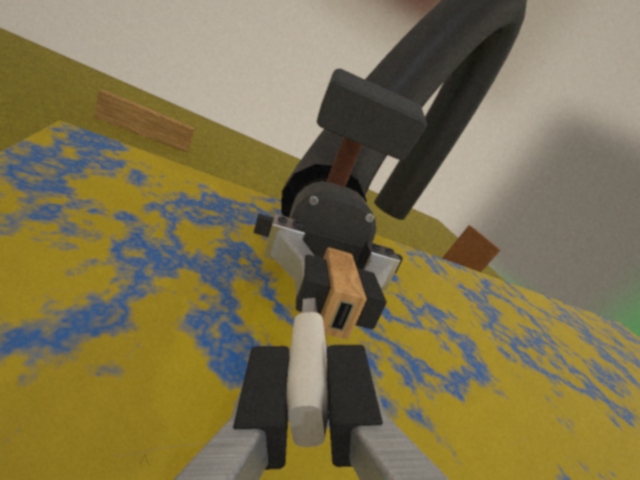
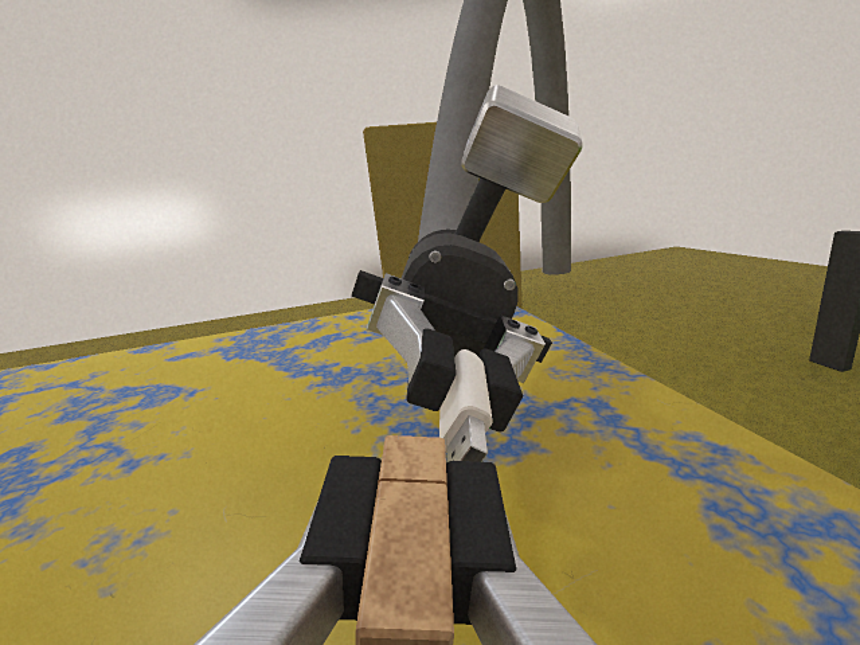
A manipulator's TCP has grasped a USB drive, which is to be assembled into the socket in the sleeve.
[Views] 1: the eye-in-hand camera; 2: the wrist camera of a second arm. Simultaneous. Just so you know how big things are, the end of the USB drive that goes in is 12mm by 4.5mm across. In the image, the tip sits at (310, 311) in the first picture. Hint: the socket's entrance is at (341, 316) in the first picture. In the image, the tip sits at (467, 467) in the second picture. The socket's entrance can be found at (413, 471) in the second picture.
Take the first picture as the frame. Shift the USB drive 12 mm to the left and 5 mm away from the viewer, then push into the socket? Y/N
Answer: No. That move goes the wrong way. Roll the USB drive 24° clockwise, as seen from its tail end. Shift the USB drive 12 mm to the right and 5 mm away from the viewer. Then guide it straight in.
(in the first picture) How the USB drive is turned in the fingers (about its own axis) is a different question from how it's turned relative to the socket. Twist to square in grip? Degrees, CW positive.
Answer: +6°
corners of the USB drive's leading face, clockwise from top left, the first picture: (303, 298), (315, 297), (318, 324), (306, 325)
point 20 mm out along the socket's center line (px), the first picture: (348, 353)
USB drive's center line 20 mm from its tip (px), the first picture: (309, 348)
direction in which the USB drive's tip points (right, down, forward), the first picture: [-0.01, -0.36, 0.93]
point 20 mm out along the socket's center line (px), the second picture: (416, 418)
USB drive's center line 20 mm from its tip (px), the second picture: (464, 415)
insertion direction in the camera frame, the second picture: [0.00, 0.40, -0.92]
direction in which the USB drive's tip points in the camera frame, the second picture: [-0.04, 0.41, -0.91]
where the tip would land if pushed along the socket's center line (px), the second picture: (467, 474)
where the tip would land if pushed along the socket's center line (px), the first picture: (310, 308)
